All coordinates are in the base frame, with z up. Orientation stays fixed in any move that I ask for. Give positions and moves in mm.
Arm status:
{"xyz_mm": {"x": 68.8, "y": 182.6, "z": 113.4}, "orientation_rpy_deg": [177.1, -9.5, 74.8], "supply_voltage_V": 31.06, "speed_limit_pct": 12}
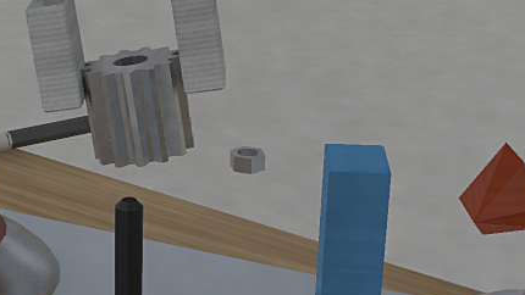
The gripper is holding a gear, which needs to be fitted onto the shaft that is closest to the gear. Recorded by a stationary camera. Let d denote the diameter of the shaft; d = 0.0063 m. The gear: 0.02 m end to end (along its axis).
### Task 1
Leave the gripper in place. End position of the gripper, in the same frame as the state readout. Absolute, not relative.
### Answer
{"x": 68.8, "y": 182.6, "z": 113.4}
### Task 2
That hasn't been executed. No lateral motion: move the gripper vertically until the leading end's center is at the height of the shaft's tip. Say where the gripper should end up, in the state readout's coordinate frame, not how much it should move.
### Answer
{"x": 68.8, "y": 182.6, "z": 101.9}
